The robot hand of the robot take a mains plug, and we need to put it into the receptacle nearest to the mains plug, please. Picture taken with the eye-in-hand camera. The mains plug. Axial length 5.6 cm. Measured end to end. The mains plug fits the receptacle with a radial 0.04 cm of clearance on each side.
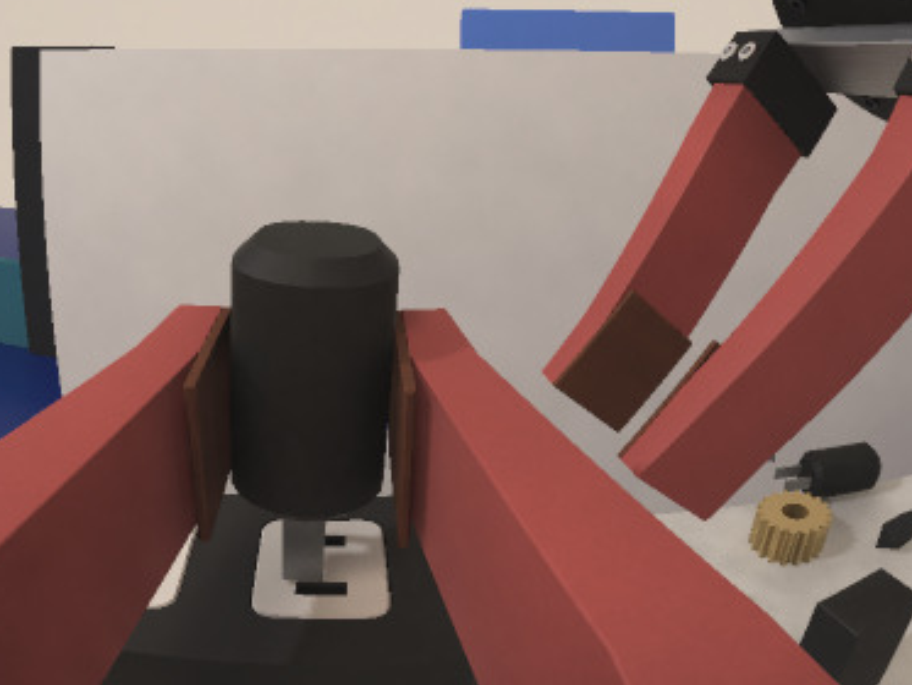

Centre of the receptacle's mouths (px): (321, 564)
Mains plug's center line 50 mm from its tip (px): (315, 275)
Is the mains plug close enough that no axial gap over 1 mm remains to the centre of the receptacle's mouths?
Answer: Yes
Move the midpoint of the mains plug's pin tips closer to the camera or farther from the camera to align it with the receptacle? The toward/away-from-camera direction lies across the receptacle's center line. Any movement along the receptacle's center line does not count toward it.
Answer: Closer
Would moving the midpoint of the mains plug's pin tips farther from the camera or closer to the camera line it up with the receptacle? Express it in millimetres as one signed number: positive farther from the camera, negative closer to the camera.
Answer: -2.1
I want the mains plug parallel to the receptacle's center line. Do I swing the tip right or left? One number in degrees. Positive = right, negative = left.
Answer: 2.7
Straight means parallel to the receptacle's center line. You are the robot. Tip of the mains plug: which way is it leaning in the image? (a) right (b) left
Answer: b
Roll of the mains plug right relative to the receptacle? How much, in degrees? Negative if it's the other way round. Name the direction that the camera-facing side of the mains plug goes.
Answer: -1.2
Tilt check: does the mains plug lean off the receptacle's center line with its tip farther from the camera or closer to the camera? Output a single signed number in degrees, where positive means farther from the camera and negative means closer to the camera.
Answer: -0.3
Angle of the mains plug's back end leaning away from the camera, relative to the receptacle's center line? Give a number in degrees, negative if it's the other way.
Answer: 0.3
